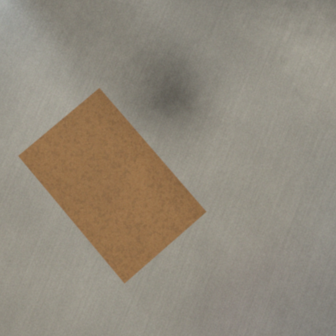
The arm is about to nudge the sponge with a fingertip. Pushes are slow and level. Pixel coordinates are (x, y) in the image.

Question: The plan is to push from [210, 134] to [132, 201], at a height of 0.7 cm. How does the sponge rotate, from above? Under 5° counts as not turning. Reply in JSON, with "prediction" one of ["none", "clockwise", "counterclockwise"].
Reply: {"prediction": "clockwise"}
